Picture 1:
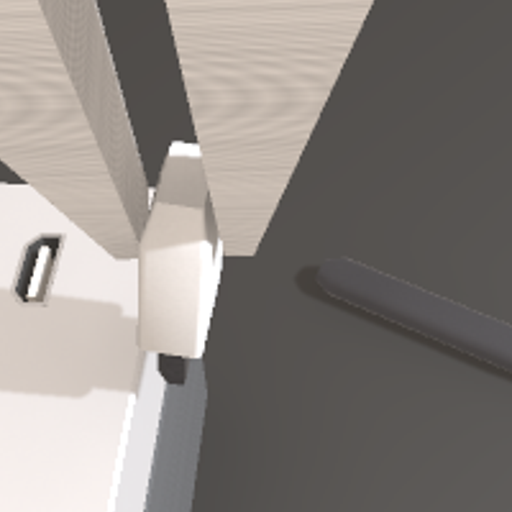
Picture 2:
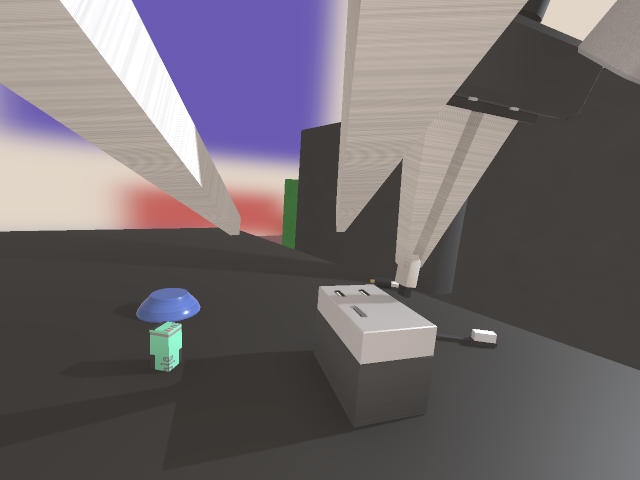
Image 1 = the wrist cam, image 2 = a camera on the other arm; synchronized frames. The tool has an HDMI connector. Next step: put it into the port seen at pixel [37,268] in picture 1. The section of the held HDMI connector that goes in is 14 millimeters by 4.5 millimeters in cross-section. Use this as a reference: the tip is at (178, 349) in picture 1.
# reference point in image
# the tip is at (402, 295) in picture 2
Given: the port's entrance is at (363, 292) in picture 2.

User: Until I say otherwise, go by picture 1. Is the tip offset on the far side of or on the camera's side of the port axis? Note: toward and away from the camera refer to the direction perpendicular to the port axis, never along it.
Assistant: camera's side

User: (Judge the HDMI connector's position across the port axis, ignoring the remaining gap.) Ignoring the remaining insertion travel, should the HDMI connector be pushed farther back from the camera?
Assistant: Yes.

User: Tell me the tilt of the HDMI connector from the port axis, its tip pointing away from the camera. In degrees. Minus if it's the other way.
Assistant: 0

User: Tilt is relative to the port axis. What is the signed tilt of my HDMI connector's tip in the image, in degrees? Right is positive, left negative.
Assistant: -8°

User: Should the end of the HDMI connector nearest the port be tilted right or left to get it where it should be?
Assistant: right

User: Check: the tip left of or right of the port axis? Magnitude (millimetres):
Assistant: right, 19 mm

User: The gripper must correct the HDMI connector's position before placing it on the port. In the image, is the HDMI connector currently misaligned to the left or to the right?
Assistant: To the right
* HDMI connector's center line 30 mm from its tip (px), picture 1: (185, 205)
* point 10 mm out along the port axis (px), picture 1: (24, 226)
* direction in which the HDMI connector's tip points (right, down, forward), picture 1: [-0.12, 0.69, 0.72]
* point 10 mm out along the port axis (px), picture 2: (364, 281)
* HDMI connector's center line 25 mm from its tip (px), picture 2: (408, 265)
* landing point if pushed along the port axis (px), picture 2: (402, 298)
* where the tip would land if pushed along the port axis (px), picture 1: (179, 359)
